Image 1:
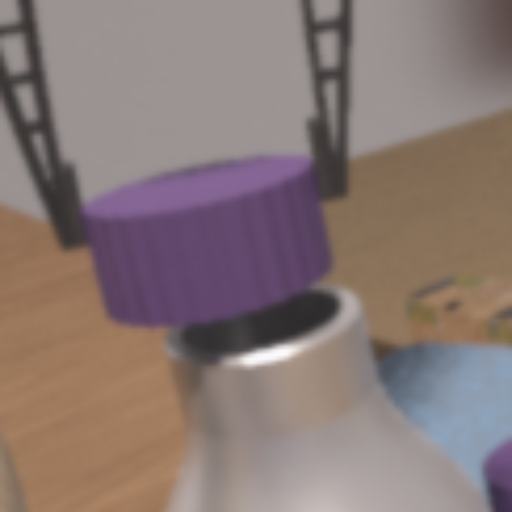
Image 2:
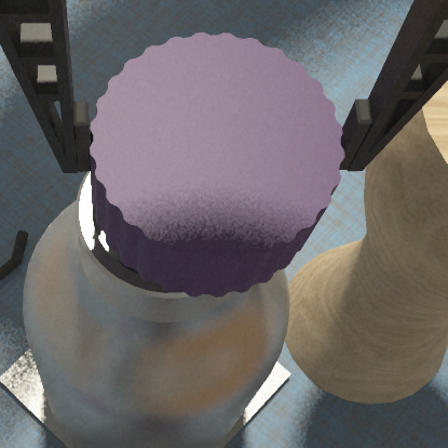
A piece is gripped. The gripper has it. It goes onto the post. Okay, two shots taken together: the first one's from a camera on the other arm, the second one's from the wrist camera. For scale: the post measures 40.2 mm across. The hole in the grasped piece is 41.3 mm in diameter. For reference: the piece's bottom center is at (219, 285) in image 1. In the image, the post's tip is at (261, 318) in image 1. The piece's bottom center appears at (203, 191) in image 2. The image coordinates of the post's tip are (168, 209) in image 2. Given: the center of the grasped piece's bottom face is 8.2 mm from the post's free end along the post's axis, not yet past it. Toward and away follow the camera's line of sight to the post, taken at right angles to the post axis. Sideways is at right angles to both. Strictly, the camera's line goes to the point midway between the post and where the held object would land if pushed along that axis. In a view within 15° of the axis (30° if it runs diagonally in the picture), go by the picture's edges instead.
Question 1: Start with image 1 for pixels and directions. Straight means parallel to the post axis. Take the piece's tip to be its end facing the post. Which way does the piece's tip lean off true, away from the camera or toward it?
Toward

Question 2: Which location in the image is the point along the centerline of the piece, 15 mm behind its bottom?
(201, 209)

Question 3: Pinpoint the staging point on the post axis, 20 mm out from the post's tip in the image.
(239, 220)

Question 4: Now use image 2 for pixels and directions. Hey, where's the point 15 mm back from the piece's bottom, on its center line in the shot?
(213, 154)

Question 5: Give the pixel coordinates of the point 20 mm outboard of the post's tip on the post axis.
(175, 160)

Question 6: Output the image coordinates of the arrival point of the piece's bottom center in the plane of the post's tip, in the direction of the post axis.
(199, 210)

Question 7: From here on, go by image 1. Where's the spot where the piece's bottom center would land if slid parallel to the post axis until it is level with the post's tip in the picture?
(228, 325)
